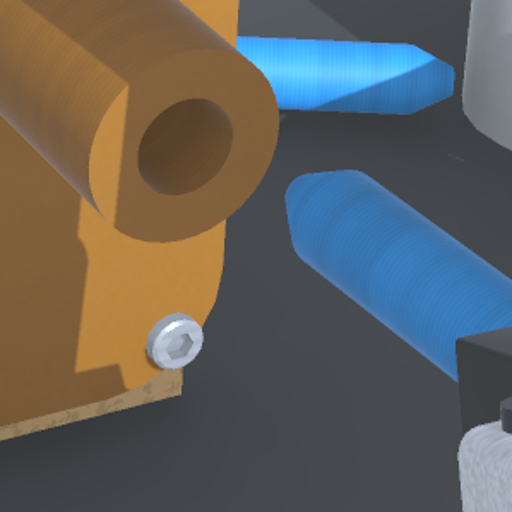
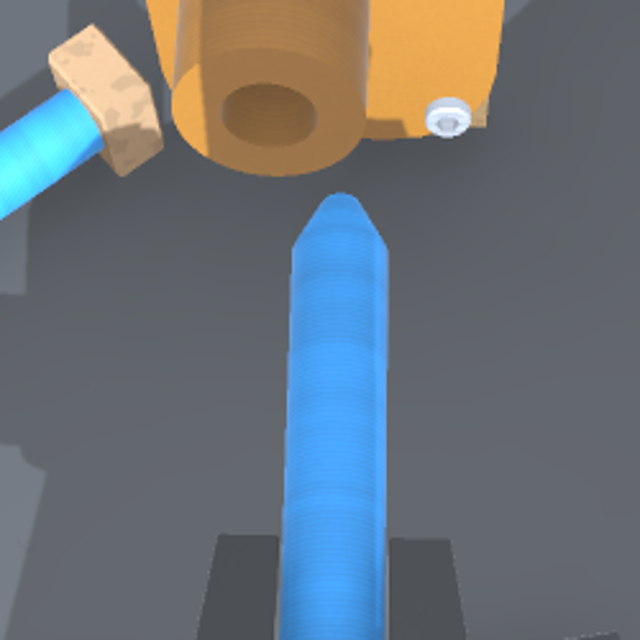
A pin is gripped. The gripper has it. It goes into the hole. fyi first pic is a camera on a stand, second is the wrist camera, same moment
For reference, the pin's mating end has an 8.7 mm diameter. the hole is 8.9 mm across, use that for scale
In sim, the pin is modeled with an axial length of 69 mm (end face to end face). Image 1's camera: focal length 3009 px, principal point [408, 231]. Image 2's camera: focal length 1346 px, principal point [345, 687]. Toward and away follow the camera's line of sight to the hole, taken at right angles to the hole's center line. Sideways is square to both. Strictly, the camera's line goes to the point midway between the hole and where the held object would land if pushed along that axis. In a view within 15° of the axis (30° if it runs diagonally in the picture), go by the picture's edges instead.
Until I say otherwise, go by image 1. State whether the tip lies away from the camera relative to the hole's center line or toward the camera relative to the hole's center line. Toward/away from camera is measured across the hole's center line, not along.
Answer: Away
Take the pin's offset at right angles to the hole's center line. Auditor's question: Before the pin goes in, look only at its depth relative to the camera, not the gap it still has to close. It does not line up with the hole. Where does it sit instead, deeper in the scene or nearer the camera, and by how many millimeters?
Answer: Deeper in the scene, 6 mm
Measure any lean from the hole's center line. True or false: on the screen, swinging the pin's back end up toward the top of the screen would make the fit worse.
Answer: True
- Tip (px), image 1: [303, 193]
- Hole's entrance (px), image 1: [185, 147]
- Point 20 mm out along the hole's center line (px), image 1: [307, 259]
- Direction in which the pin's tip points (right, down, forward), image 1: [-0.54, -0.40, 0.74]
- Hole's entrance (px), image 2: [269, 116]
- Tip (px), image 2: [341, 205]
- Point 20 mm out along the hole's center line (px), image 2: [258, 313]
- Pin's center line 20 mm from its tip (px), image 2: [337, 401]
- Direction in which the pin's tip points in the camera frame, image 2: [0.02, -0.95, 0.30]
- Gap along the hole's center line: 8 mm
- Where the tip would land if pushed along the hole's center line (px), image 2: [343, 130]
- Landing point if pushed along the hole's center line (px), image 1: [256, 151]
